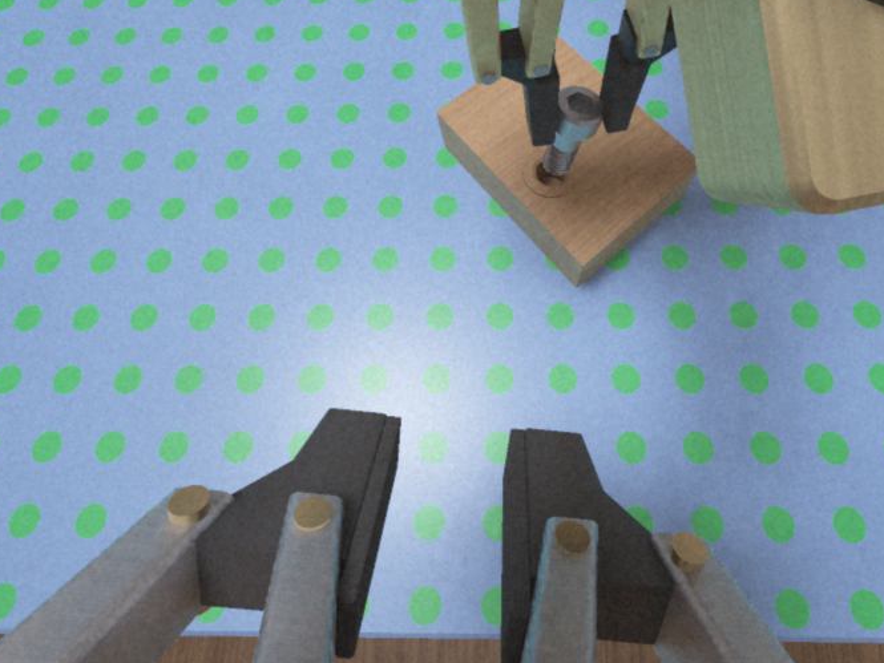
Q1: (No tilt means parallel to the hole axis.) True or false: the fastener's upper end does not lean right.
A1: false

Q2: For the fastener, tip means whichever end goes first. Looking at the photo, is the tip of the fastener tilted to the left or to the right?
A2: To the left.

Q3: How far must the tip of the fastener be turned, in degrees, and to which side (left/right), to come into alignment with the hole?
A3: 10 degrees, right

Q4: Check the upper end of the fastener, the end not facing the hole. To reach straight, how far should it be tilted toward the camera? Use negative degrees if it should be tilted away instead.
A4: 9°

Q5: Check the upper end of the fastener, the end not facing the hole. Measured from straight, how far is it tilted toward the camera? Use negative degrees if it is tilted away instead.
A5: -9°

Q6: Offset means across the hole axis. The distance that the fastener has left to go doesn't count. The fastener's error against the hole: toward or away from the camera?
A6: Toward

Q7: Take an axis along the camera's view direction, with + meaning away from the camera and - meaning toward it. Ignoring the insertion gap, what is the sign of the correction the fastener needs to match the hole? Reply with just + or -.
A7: +

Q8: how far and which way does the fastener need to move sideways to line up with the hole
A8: 2 mm left

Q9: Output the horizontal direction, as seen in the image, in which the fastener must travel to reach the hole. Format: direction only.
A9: left
